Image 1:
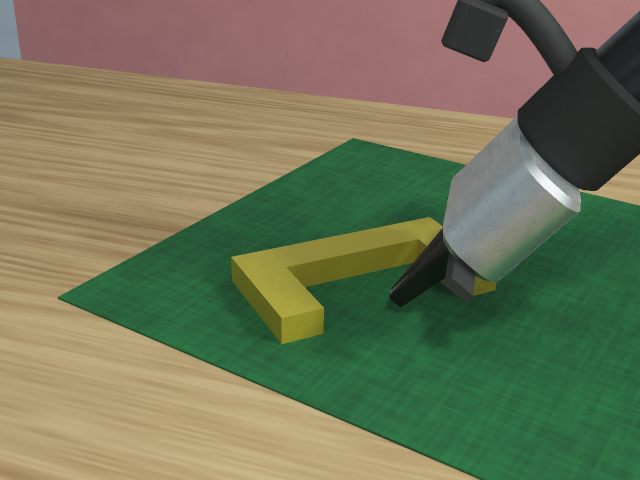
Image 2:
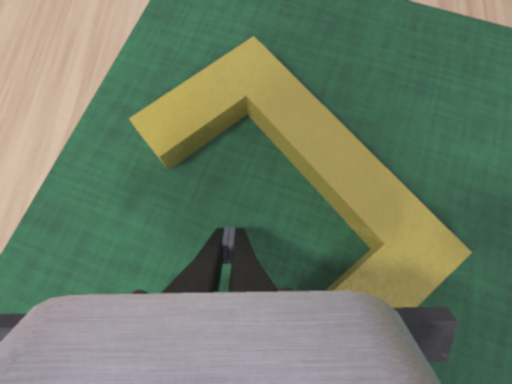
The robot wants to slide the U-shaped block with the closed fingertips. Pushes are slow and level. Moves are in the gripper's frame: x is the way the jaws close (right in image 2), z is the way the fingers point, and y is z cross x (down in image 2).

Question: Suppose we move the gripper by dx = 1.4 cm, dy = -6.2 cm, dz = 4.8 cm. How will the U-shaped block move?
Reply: It slides, and turns clockwise by about 15° (seen from above).

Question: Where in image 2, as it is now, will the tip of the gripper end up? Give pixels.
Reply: (261, 76)

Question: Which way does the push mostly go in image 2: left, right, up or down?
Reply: up

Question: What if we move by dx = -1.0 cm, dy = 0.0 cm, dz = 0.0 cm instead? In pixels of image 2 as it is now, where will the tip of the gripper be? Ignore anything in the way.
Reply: (205, 236)

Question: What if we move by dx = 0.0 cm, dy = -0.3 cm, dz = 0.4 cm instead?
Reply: (230, 226)

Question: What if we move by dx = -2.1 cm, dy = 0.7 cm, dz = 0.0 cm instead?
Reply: (180, 251)

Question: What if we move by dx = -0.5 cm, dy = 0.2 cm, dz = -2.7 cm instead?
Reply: (211, 279)

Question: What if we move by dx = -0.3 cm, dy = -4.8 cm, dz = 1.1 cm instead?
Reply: (219, 113)
